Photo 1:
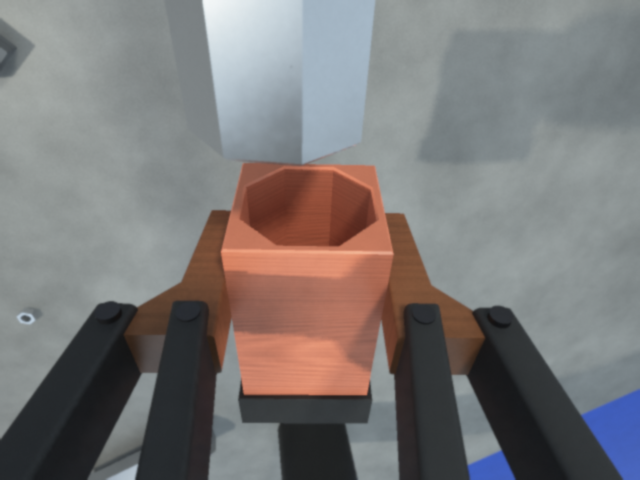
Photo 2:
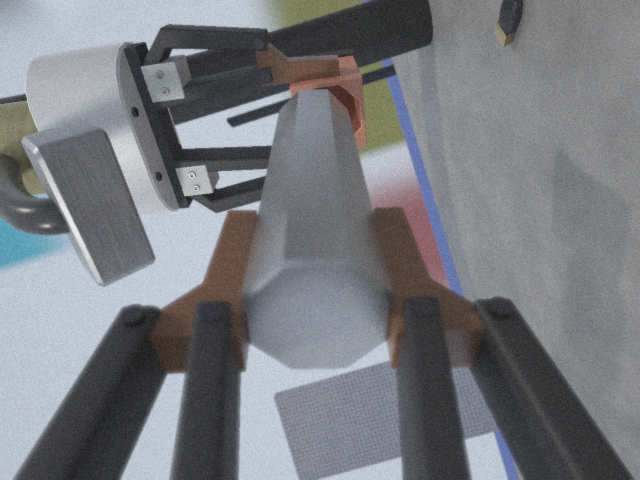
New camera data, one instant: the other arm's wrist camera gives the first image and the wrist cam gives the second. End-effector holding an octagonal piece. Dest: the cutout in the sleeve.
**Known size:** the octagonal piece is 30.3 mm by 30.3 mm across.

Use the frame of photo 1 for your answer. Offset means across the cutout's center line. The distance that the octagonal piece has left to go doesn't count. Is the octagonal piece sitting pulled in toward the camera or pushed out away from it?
Pulled in toward the camera, 7.3 mm.
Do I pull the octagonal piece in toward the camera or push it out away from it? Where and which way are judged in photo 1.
Push it out away from the camera, 7.3 mm.
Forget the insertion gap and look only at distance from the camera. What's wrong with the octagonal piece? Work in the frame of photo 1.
Too close to the camera.
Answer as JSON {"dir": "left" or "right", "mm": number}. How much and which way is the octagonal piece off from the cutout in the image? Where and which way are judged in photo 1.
{"dir": "left", "mm": 5.8}
